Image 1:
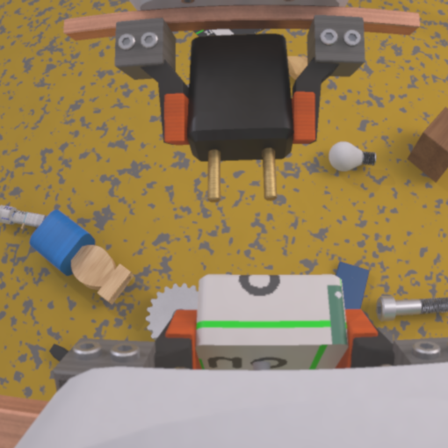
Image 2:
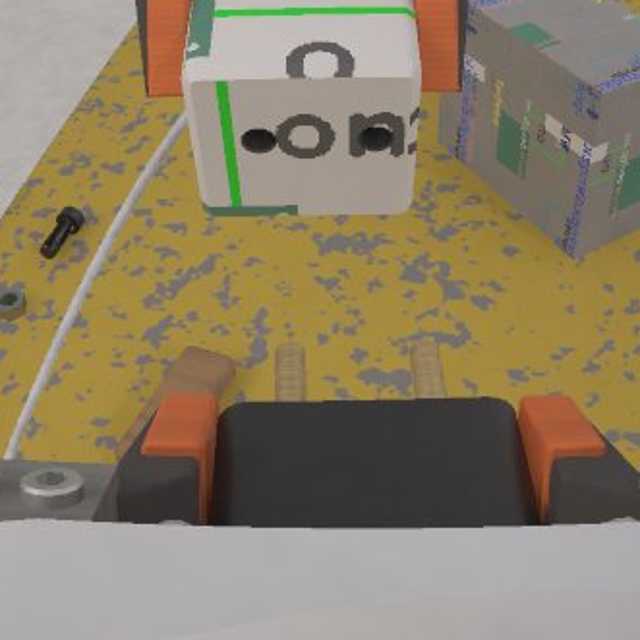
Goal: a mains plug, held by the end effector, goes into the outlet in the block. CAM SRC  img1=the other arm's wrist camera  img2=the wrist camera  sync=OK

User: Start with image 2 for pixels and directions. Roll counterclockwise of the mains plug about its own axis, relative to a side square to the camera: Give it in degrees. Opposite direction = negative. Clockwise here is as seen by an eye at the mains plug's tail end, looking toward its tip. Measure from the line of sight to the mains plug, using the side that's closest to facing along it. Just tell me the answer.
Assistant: -5.0

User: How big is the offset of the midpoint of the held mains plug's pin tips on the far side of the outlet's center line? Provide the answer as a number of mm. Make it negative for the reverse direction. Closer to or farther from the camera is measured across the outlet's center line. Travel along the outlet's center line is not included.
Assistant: 3.7

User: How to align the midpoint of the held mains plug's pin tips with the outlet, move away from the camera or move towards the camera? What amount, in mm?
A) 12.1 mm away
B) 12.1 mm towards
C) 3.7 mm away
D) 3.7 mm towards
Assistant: D

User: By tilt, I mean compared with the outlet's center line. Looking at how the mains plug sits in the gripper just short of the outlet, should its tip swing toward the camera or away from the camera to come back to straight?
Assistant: Its tip should swing 17.0° toward the camera.

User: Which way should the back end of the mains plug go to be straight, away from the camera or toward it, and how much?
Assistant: Away from the camera, 17.0 degrees.

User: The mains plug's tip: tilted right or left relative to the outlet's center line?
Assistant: Left

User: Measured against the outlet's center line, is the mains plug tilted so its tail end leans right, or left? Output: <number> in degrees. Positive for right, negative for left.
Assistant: 1.7

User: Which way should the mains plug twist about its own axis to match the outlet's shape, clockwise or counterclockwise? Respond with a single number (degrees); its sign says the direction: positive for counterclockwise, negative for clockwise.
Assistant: 1.4

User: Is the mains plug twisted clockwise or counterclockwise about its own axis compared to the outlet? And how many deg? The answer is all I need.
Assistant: Clockwise, 1.4 deg

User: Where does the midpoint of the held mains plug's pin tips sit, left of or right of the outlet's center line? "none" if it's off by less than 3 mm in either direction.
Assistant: Right
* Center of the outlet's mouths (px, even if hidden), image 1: (260, 297)
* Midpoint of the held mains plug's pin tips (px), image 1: (242, 200)
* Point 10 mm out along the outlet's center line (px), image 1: (260, 266)
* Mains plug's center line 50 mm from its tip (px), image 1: (239, 78)
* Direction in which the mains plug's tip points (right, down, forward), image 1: [0.02, 0.96, -0.27]
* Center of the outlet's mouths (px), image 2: (317, 140)
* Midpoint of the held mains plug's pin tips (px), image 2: (357, 350)
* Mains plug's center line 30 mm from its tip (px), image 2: (370, 514)
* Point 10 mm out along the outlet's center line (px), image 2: (317, 186)
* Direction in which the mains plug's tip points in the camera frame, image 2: [-0.02, -0.58, 0.81]
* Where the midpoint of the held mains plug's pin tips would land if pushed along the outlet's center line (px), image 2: (351, 154)
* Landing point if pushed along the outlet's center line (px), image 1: (241, 302)
